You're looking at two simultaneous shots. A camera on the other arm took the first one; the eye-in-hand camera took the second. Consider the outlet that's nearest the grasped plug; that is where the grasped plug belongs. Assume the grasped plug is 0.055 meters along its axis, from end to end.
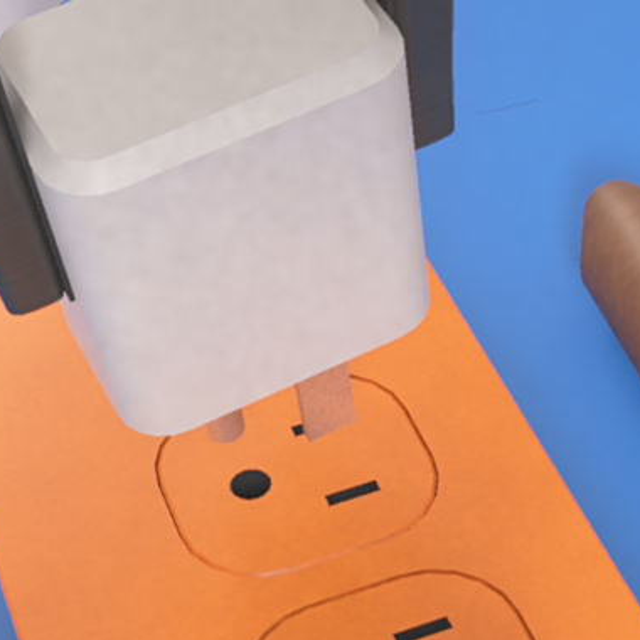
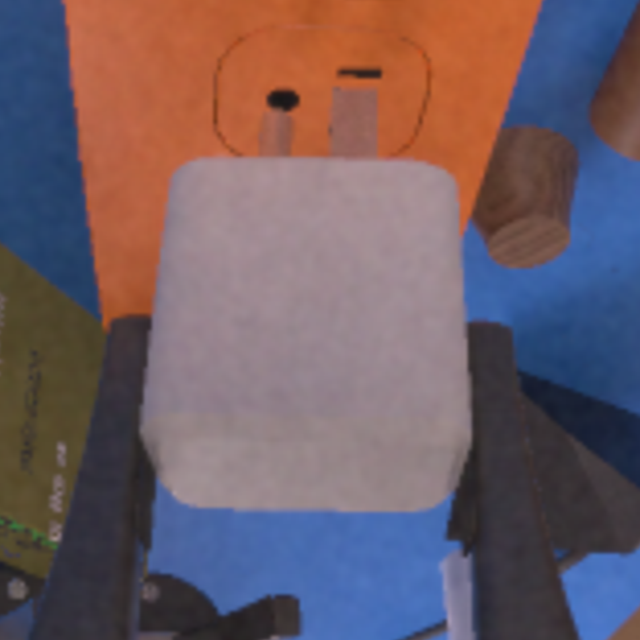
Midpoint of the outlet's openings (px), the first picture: [295, 470]
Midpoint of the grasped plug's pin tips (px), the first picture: [270, 411]
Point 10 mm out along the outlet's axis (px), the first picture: [288, 412]
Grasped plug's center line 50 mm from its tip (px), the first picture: [195, 78]
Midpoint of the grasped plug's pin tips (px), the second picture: [317, 118]
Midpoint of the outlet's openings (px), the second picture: [321, 101]
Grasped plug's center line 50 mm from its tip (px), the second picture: [307, 441]
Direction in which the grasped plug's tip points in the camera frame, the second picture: [-0.02, -0.86, 0.51]
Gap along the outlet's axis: 7.4 mm
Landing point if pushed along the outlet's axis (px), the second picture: [315, 83]
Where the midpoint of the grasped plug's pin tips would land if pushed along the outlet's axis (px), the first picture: [276, 453]

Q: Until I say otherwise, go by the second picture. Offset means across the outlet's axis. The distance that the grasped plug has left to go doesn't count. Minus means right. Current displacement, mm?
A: 0.7 mm

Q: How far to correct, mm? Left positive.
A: -0.7 mm

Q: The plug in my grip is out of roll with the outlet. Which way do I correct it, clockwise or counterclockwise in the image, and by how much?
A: Clockwise, by 6°.

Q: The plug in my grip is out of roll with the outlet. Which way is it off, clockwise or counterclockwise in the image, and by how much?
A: Counterclockwise, by 6°.

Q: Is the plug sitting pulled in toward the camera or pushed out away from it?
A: Pulled in toward the camera, 3.8 mm.

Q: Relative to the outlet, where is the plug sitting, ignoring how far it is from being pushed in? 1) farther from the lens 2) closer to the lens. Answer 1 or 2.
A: 2

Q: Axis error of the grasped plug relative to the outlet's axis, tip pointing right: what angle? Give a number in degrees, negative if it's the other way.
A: 4

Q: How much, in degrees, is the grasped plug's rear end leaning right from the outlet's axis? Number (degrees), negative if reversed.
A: -4

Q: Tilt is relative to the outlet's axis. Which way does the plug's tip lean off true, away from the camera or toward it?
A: Toward

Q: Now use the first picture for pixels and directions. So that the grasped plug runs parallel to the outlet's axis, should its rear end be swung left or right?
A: Right
